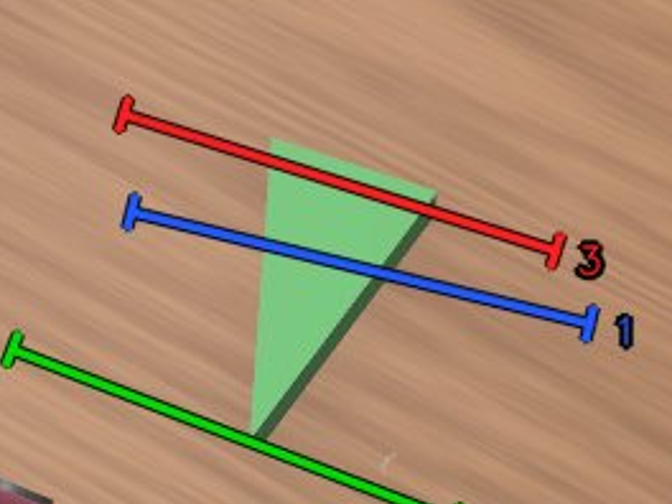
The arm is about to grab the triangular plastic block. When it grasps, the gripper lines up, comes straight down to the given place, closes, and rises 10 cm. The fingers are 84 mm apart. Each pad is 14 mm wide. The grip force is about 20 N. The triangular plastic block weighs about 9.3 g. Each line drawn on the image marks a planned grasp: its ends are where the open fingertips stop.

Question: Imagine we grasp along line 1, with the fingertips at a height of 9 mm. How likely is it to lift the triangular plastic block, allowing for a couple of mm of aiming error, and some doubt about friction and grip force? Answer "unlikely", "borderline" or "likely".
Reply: likely
